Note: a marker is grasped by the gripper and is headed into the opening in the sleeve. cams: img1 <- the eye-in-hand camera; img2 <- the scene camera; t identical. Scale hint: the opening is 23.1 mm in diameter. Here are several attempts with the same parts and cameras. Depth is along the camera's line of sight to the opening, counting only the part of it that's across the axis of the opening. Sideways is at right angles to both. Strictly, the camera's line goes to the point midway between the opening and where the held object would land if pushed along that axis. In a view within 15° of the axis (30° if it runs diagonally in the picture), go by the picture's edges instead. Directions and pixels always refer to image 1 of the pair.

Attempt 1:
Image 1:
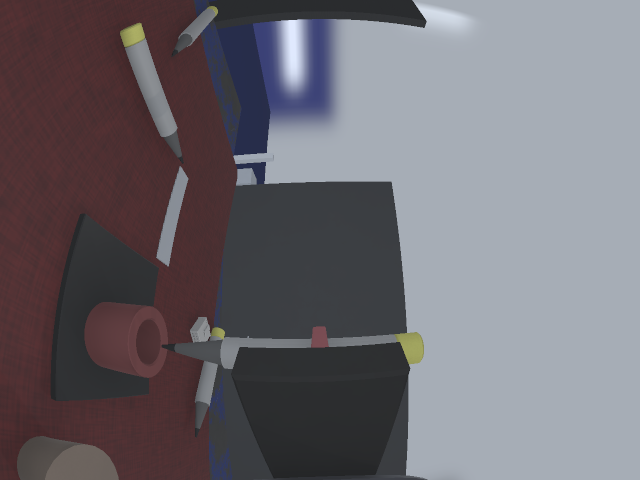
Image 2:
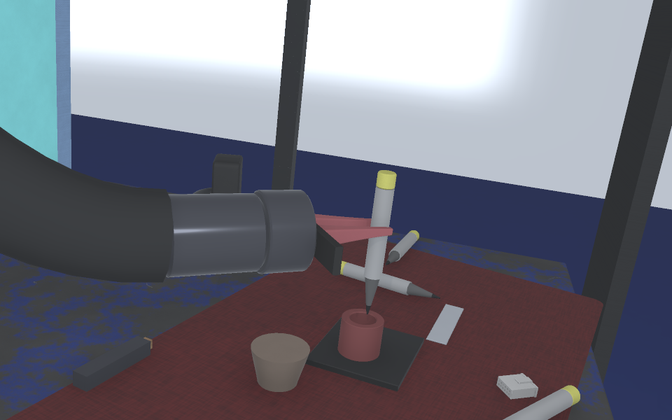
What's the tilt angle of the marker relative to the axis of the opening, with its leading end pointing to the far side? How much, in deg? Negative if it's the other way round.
0
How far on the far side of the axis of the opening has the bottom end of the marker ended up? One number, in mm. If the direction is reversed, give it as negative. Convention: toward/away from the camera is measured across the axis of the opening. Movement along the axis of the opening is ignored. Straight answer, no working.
3.5
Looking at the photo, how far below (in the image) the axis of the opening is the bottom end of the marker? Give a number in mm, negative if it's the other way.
1.1
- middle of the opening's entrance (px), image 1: [150, 342]
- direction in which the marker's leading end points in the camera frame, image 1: [-1.00, 0.02, -0.02]

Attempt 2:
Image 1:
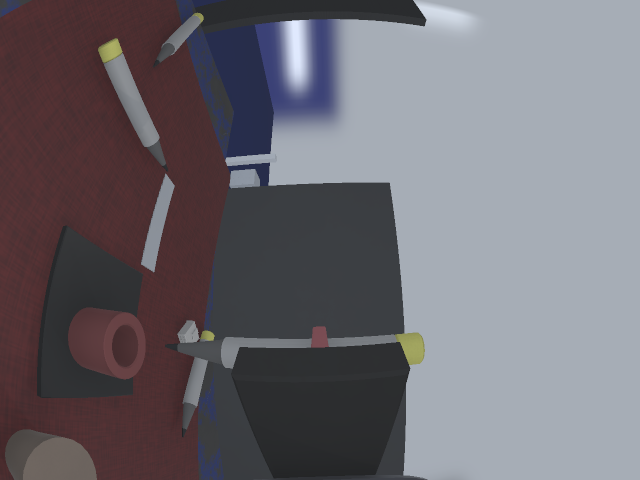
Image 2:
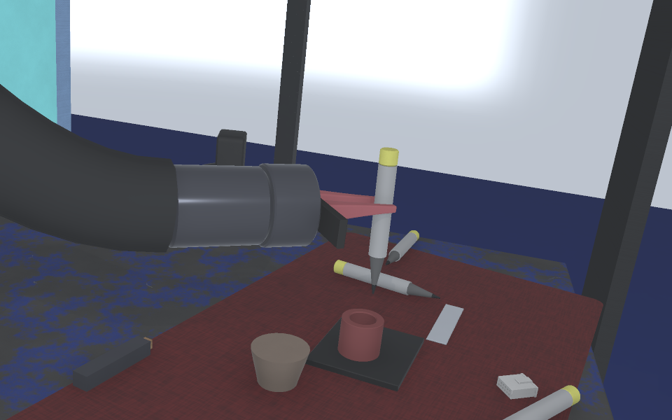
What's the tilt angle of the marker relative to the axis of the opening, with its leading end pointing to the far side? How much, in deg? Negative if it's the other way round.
1
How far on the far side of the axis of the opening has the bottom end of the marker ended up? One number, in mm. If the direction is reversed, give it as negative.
4.8
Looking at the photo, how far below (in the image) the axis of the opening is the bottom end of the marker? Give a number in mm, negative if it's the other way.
-3.6
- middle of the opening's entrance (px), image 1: [126, 346]
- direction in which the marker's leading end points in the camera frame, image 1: [-1.00, 0.04, 0.03]

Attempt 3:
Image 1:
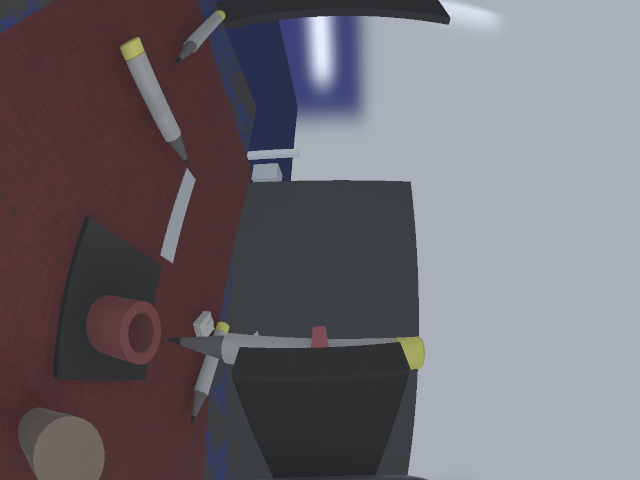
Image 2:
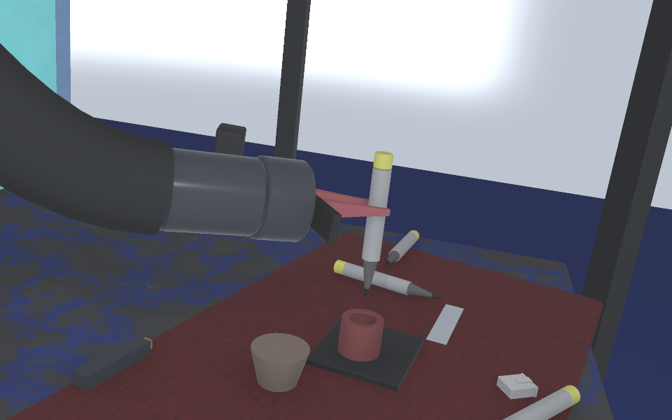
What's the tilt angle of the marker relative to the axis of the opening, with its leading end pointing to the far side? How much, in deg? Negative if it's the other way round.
1
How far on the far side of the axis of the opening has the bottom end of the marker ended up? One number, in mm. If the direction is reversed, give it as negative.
-0.1
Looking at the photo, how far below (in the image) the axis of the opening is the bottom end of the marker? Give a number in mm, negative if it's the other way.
0.1
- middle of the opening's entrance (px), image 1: [142, 333]
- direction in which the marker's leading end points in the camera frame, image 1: [-1.00, 0.01, 0.09]

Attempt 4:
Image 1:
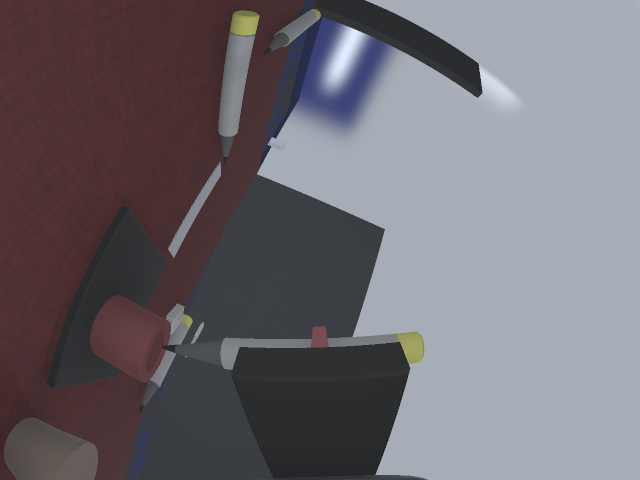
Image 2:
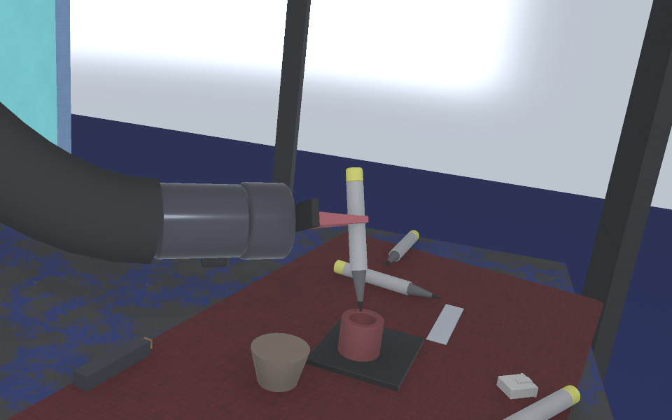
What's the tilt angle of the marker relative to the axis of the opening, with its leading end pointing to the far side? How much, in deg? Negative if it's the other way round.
19
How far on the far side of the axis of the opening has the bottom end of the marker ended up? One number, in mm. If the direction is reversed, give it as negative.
-4.6
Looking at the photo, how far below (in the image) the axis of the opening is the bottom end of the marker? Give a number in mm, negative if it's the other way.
-3.8
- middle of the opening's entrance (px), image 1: [156, 352]
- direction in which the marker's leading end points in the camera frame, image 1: [-1.00, 0.03, -0.01]

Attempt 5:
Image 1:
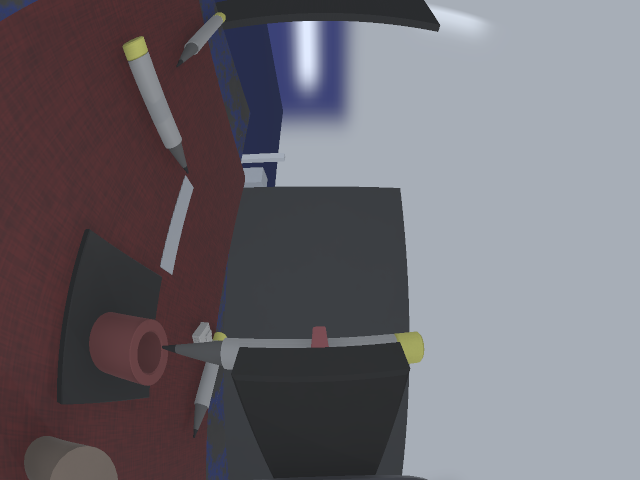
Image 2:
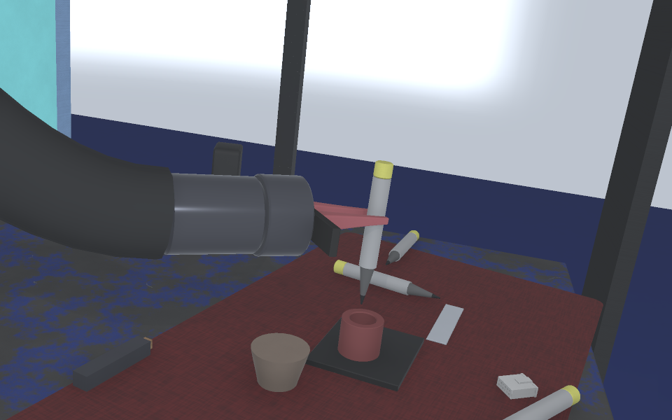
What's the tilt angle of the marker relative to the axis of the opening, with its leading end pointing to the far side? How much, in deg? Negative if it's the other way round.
-1
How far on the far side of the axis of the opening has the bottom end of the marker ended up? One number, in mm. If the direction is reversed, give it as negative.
-4.6
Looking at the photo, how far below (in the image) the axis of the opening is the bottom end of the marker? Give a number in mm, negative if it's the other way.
-4.2
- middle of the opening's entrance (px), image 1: [151, 352]
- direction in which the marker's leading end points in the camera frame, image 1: [-1.00, 0.03, -0.01]

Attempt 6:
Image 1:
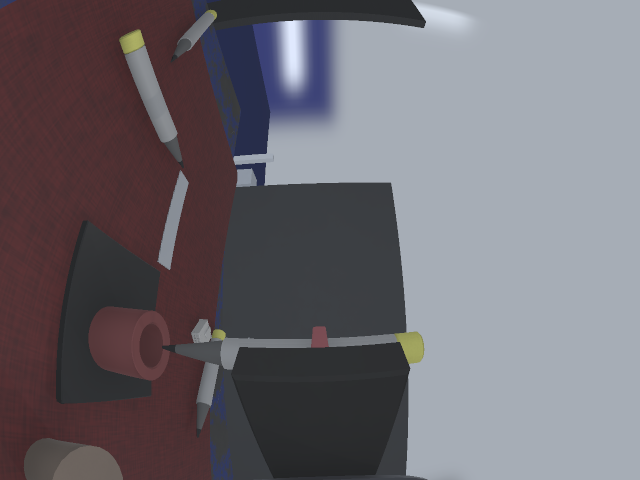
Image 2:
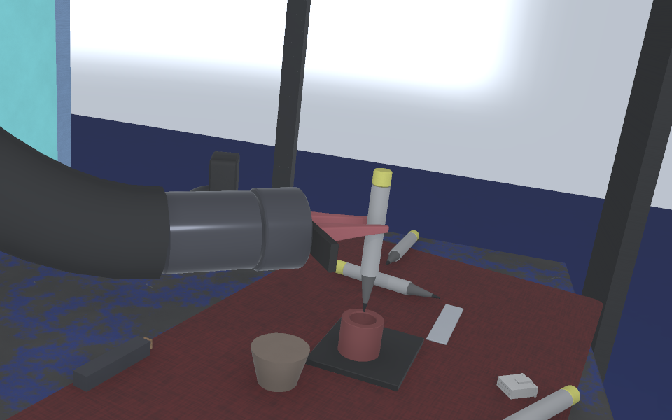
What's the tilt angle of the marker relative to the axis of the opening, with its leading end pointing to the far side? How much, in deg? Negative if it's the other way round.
0
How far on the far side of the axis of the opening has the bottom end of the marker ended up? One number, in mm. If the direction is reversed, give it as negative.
0.0
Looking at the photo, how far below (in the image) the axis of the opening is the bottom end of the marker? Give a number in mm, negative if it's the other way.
0.0
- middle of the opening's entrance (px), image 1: [153, 345]
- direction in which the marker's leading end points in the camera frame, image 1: [-1.00, 0.03, -0.01]
